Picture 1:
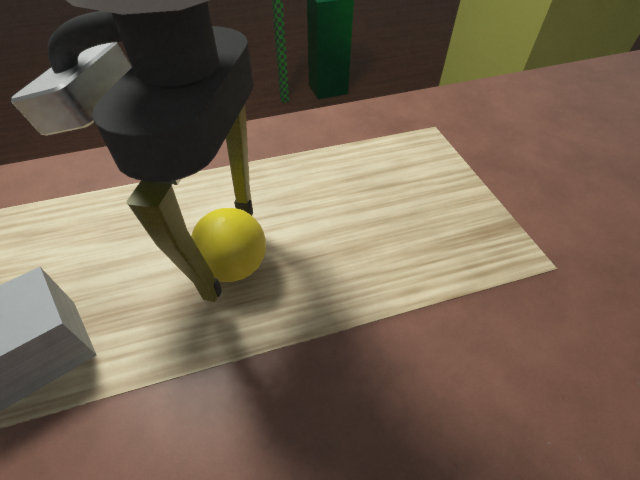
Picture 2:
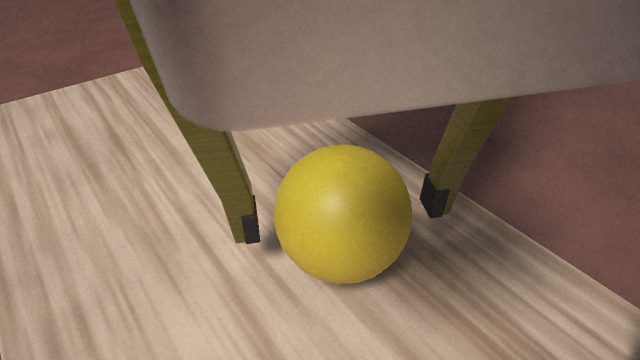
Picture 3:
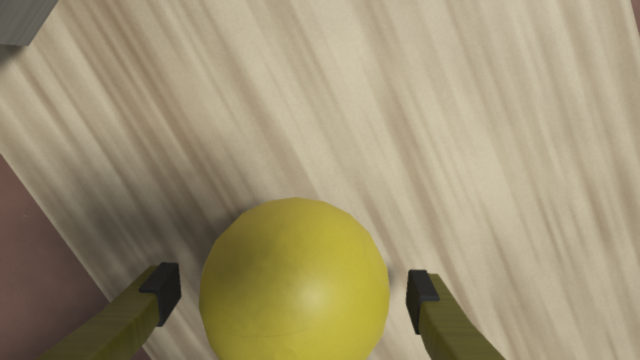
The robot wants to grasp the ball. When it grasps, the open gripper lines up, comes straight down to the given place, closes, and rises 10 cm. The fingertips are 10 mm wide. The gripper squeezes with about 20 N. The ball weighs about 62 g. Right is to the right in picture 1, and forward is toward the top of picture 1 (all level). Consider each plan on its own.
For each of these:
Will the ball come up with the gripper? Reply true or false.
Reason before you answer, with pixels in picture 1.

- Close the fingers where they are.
Open fingertips: [213, 288] and [244, 216]
Their height above the table: 24 mm
Way in: clear.
The fingers overlap it by 34 mm from their tips.
Width at the pads: 58 mm
Once gripped, the pads press on it head-on.
Weight: about 62 g
Center of mass: [228, 244], 1 mm horizontally from the middle of where it's gripped
The pads can hold that.
Answer: true

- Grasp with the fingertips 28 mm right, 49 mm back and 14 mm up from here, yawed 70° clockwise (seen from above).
Open fingertips: [201, 301] and [309, 285]
Their height above the table: 38 mm
Way in: clear.
Between the pads: nothing. They close 22 mm to the side of it.
Answer: false

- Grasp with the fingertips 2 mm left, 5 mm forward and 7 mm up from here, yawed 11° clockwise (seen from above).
Open fingertips: [200, 275] and [248, 208]
Their height above the table: 31 mm
Way in: clear.
The fingers overlap it by 27 mm from their tips.
Width at the pads: 57 mm
Once gripped, the pads press on it about 10° from head-on.
Weight: about 62 g
Center of mass: [228, 244], 3 mm horizontally from the middle of where it's gripped
The pads can hold that.
Answer: true

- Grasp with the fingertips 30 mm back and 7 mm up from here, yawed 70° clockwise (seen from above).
Open fingertips: [170, 283] and [273, 269]
Their height above the table: 31 mm
Way in: clear.
The fingers overlap it by 10 mm from their tips.
They only catch its edge, so the first finger pushes it aside.
Answer: false

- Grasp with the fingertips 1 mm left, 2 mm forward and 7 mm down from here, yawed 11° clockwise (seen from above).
Open fingertips: [206, 289] and [252, 222]
Their height above the table: 17 mm
Way in: clear.
The fingers overlap it by 41 mm from their tips.
Width at the pads: 58 mm
Once gripped, the pads press on it head-on.
Weight: about 62 g
Center of mass: [228, 244], 0 mm horizontally from the middle of where it's gripped
The pads can hold that.
Answer: true

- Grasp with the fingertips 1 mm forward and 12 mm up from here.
Open fingertips: [210, 279] and [242, 206]
Their height above the table: 36 mm
Way in: clear.
The fingers overlap it by 22 mm from their tips.
Width at the pads: 55 mm
Once gripped, the pads press on it about 10° from head-on.
Weight: about 62 g
Center of mass: [228, 244], 1 mm horizontally from the middle of where it's gripped
The pads can hold that.
Answer: true
